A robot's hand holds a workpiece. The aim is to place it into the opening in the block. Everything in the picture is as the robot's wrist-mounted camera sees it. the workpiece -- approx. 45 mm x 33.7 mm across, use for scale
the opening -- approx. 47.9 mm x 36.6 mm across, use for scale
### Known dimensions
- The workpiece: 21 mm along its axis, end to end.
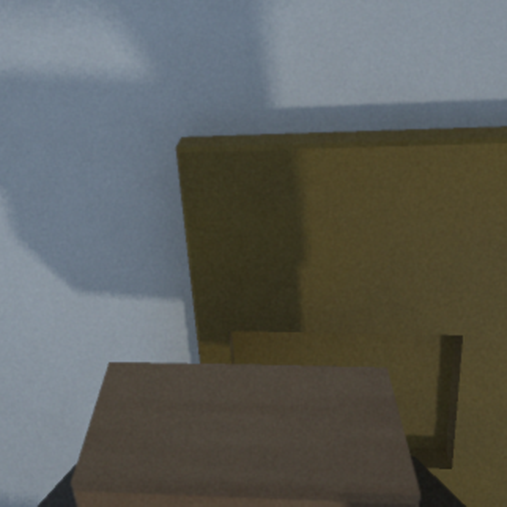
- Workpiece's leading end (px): [247, 430]
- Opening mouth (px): [342, 401]
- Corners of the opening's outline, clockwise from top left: [228, 331], [463, 335], [452, 469], [239, 458]
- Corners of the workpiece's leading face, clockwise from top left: [114, 361], [381, 367], [366, 492], [135, 483]
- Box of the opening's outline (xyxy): [228, 331, 463, 469]
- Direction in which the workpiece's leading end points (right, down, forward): [0.06, -0.42, 0.91]
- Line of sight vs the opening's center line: 46.0 degrees
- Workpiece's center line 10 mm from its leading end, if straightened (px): [242, 484]
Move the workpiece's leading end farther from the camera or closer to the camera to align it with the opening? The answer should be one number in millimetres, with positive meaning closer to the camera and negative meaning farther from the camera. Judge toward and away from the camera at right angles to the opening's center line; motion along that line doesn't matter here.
-15
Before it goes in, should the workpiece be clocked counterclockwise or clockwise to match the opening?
counterclockwise
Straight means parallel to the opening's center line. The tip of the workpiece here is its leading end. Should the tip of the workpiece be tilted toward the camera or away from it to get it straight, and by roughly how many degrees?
Away from the camera, 6.1°
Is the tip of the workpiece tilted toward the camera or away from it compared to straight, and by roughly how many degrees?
Toward the camera, 6.1°
